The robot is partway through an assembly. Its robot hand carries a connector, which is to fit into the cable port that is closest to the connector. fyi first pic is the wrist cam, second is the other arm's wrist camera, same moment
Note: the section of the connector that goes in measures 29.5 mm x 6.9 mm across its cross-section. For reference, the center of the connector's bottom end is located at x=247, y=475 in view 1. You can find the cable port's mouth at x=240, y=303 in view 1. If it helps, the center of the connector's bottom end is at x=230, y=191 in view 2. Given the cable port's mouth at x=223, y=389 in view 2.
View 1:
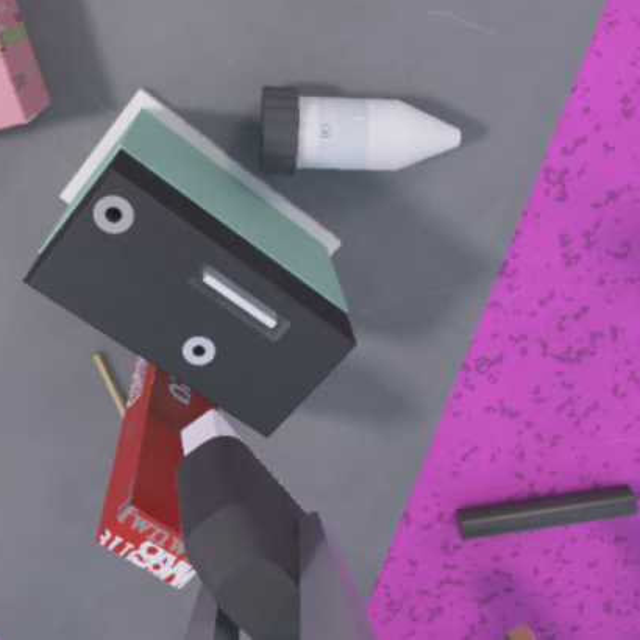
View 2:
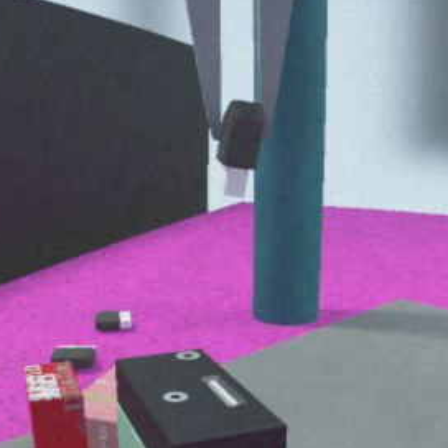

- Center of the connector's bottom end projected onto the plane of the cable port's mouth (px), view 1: x=240, y=289
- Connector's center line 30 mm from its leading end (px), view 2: x=245, y=107
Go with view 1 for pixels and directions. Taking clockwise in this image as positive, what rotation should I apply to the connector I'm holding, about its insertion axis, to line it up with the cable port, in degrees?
-17°
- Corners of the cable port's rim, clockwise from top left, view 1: x=204, y=262, x=291, y=323, x=274, y=342, x=187, y=282
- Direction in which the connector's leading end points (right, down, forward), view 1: [-0.20, -0.30, 0.93]
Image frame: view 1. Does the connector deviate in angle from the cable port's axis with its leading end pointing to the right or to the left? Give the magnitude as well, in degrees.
Left, 8 deg
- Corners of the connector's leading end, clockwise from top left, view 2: x=217, y=185, x=235, y=188, x=244, y=198, x=223, y=195
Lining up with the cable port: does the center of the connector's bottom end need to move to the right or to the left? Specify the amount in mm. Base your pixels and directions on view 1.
Left, 0.1 mm
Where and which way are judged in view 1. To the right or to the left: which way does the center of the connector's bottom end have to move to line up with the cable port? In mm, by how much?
Left, 0.1 mm
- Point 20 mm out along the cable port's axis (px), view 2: x=223, y=338
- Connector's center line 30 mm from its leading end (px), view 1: x=286, y=617
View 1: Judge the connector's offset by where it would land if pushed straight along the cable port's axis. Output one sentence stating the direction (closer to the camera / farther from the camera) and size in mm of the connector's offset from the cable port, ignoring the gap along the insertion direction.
The connector is 4.1 mm closer to the camera.
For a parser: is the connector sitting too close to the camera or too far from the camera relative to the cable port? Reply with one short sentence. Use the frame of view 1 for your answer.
It is too close to the camera.
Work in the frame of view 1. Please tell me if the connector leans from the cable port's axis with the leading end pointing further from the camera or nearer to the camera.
Further
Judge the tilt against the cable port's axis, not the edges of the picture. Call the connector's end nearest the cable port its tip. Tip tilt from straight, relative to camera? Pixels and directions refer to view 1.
3° away from the camera.
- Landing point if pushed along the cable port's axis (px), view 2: x=228, y=386
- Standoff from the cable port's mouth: 72.7 mm
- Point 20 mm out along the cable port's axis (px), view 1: x=241, y=340
